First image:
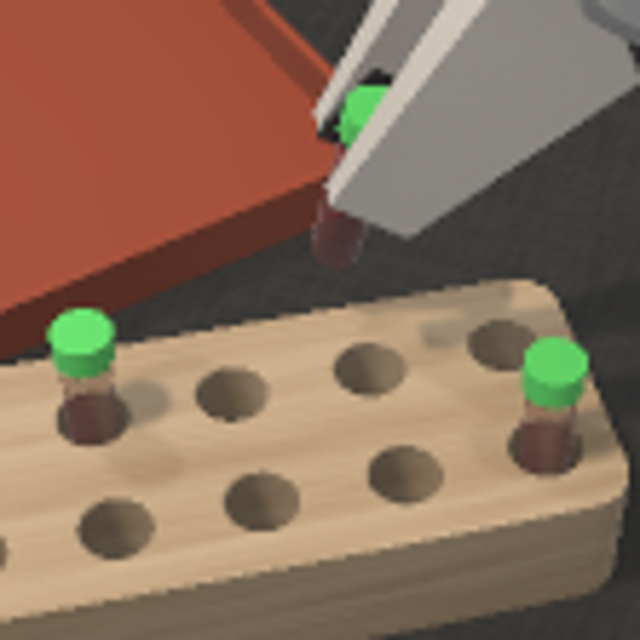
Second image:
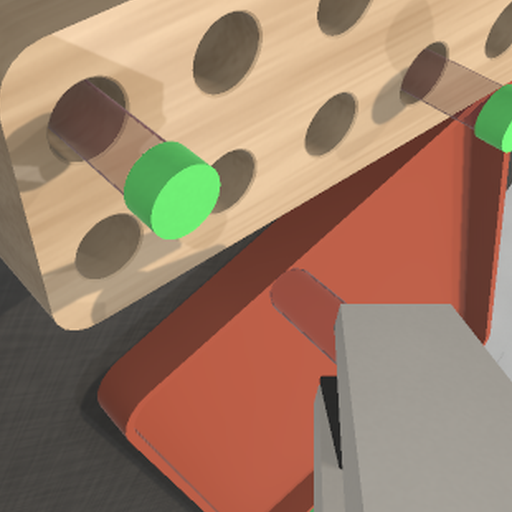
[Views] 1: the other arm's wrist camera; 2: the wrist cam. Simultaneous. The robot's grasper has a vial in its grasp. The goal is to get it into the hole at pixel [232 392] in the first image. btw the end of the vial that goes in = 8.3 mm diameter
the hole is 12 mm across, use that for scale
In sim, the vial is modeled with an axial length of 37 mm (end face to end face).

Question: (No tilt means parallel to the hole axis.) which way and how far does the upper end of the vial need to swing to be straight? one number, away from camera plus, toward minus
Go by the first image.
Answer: +9°

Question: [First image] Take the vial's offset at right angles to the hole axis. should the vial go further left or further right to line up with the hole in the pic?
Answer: further left

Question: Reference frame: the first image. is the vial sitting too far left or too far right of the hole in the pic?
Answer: too far right

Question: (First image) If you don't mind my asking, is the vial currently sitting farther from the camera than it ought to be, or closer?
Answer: farther

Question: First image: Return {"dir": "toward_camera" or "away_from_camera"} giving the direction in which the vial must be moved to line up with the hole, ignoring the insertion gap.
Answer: {"dir": "toward_camera"}

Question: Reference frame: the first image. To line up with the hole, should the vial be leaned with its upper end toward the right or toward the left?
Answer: Its upper end should be leaned toward the left.

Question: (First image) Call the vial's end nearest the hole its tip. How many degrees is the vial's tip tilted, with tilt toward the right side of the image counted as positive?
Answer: -10°

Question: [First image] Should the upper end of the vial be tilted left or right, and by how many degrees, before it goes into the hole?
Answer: Left, 10 degrees
